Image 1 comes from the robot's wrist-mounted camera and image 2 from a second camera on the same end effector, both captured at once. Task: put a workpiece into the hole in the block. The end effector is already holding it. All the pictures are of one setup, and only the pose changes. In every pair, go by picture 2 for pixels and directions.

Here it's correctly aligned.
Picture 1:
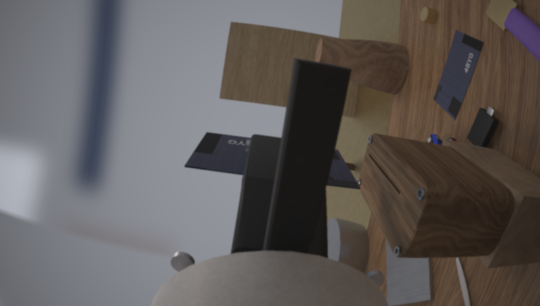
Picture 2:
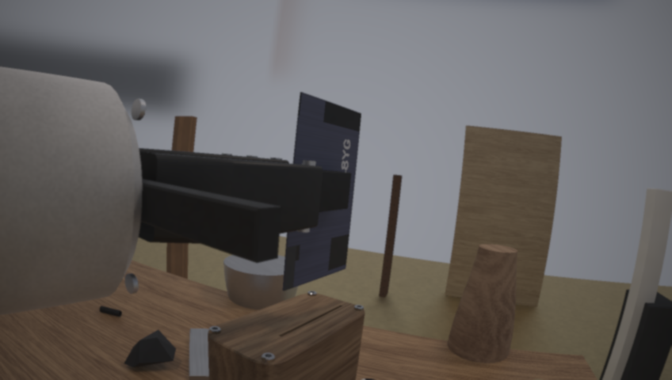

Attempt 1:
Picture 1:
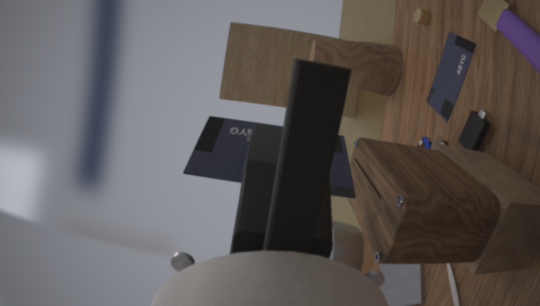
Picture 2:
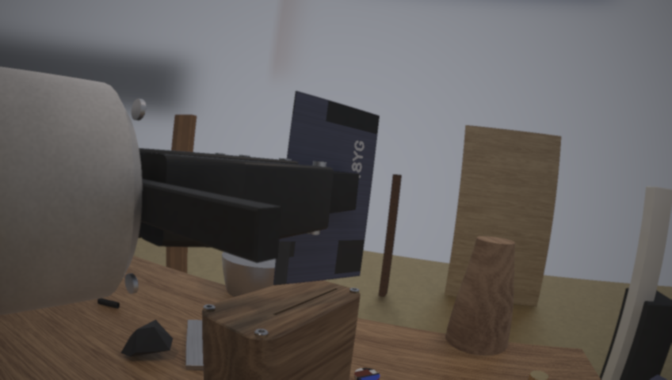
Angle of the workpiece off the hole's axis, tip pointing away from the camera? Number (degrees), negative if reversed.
-2

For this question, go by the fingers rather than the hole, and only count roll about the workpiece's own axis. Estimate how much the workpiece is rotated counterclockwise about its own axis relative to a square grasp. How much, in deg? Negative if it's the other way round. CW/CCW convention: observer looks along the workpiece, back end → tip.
-17
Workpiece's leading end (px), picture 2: (320, 280)
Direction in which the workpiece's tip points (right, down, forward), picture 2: [-0.12, 0.99, 0.03]

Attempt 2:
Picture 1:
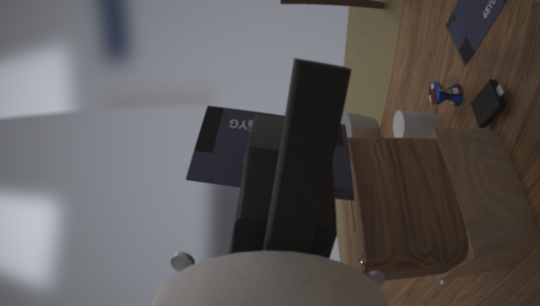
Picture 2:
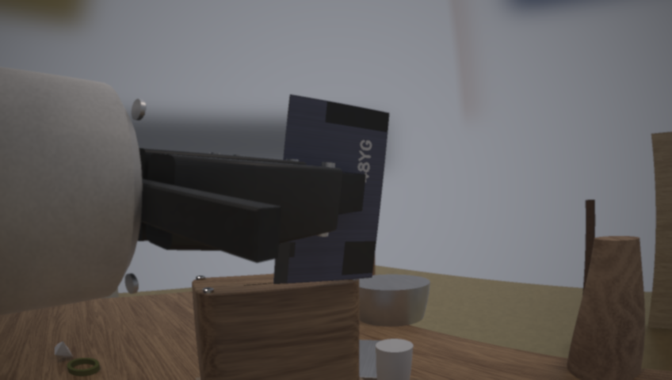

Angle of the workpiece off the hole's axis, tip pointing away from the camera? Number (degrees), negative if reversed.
+7

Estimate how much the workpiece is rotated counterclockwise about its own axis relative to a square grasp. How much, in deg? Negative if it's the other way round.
-30
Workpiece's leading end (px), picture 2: (325, 281)
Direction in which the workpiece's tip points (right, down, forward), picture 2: [-0.10, 0.99, 0.07]

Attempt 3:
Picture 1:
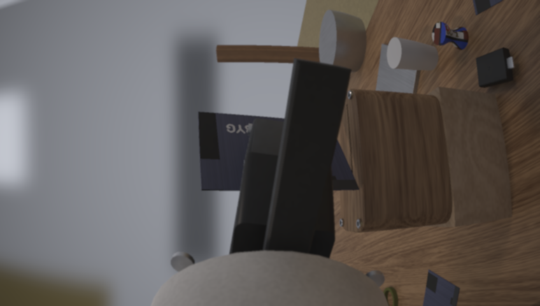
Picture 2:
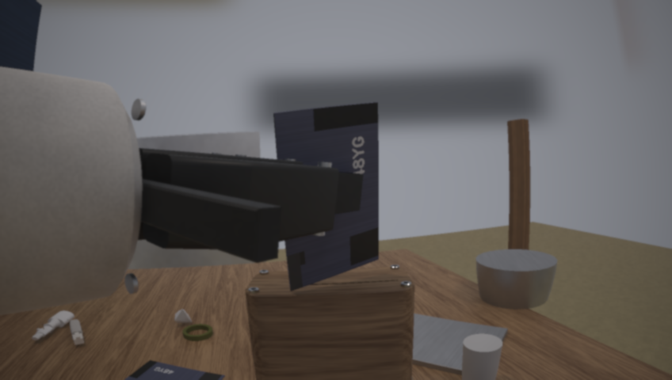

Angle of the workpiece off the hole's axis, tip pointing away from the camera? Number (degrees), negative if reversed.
+15

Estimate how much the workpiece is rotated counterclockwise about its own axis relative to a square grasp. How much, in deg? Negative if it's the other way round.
-26
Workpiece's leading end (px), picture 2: (337, 274)
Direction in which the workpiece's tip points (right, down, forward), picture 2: [0.04, 0.95, 0.32]
